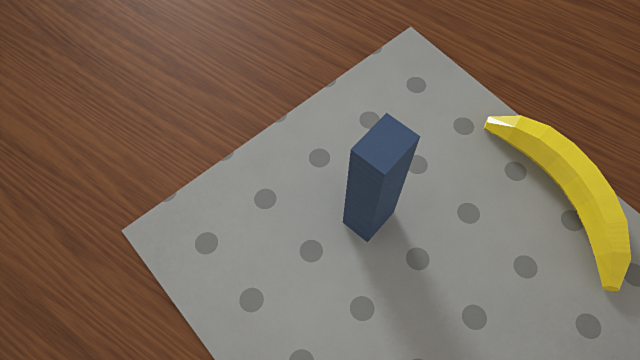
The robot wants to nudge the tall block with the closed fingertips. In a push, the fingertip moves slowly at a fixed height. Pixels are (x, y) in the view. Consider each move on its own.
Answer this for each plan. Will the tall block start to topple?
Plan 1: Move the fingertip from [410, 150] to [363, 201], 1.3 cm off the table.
No
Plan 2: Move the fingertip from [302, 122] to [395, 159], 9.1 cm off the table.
Yes
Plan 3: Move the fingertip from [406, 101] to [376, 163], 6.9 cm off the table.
Yes
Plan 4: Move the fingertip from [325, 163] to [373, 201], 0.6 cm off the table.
No
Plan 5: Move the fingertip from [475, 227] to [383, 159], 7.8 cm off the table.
Yes
